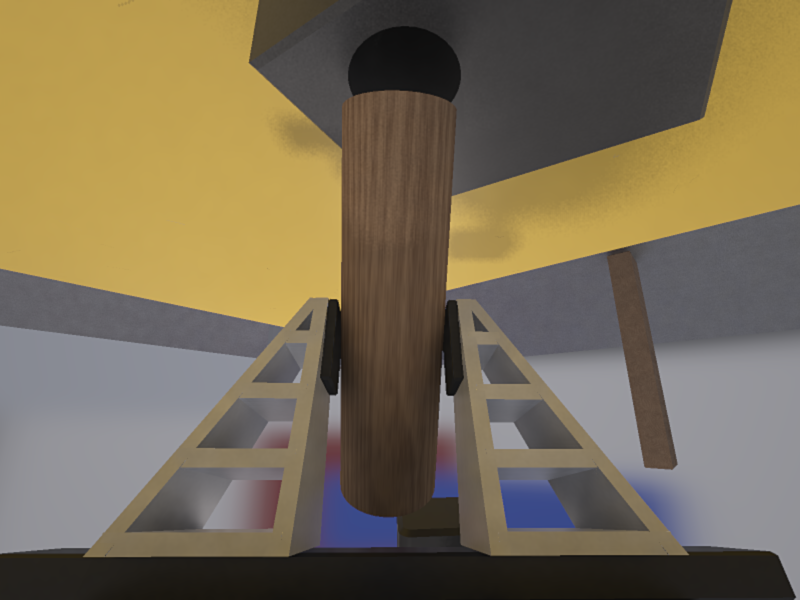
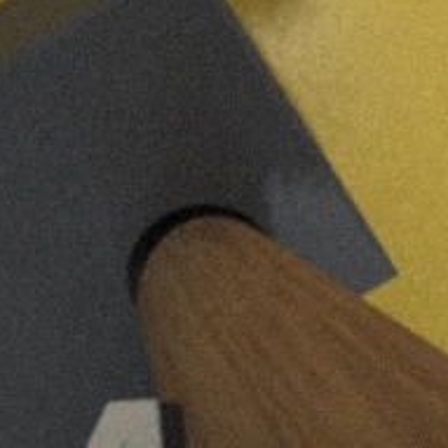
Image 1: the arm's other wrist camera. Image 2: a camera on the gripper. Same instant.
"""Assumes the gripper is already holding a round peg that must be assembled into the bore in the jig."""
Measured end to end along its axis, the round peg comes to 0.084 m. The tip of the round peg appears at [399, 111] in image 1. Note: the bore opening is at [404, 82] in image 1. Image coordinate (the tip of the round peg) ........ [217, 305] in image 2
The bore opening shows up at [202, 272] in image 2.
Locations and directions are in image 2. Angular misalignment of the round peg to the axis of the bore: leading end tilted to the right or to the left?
left
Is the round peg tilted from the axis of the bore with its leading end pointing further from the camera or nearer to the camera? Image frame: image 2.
further
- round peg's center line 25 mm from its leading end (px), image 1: [395, 236]
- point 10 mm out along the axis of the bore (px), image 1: [404, 121]
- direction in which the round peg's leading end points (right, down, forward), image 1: [0.03, -0.98, -0.19]
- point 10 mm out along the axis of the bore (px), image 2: [214, 325]
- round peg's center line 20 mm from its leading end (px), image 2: [251, 351]
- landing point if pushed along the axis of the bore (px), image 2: [208, 269]
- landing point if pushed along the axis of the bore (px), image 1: [399, 84]
